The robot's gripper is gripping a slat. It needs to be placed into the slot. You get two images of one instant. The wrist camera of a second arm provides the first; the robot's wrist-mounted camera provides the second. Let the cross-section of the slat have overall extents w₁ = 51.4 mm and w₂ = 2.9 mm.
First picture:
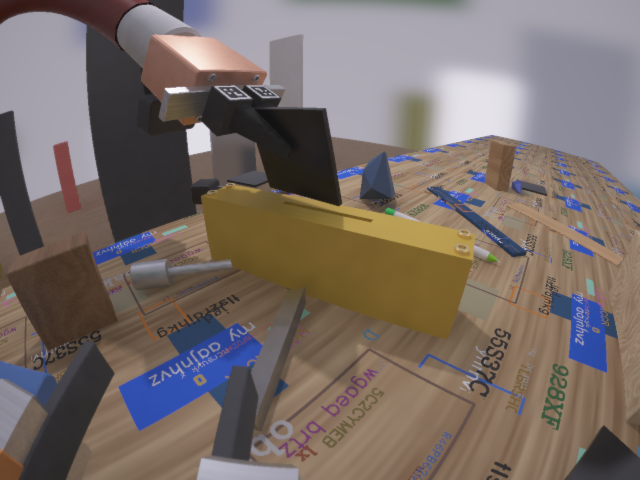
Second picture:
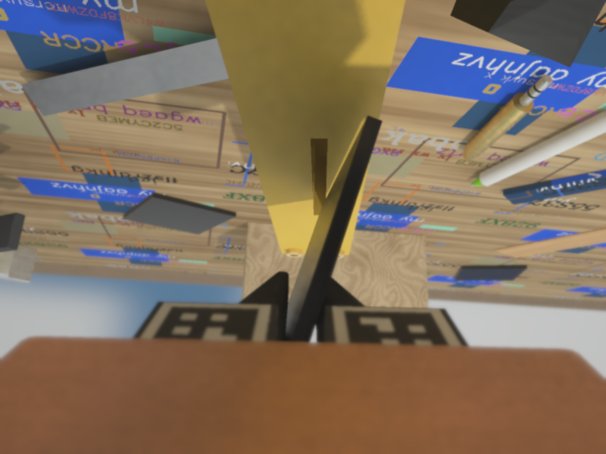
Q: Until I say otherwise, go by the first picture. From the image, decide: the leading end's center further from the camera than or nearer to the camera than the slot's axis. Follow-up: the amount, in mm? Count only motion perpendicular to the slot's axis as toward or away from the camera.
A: 14 mm further
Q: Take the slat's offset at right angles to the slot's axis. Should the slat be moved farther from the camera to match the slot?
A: No
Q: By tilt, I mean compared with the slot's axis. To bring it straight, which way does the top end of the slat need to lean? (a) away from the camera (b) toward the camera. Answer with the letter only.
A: a
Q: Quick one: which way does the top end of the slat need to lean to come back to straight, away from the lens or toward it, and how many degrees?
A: Away from the lens, 13°
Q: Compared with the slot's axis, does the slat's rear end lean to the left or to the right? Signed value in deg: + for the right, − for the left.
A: -11
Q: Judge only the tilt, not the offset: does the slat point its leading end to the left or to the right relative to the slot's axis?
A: Right
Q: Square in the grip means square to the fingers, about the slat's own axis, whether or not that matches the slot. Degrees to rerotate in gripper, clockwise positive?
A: -7°
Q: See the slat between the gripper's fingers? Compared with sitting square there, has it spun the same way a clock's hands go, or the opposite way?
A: It has spun the same way as a clock's hands, by 7°.
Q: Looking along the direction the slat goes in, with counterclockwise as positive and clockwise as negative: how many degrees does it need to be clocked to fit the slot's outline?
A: 9°
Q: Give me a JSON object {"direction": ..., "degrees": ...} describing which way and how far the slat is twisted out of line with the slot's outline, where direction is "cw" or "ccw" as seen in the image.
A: {"direction": "cw", "degrees": 9}
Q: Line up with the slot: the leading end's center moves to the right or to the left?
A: Right
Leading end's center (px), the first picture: (302, 194)
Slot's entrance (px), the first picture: (324, 210)
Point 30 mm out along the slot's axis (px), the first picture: (325, 153)
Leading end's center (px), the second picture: (345, 172)
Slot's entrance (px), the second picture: (319, 184)
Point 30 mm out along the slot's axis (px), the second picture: (316, 298)
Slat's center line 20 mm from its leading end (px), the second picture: (318, 252)
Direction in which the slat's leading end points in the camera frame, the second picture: [0.32, -0.89, 0.32]
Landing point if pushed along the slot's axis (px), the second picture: (346, 156)
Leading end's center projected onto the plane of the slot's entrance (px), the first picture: (303, 201)
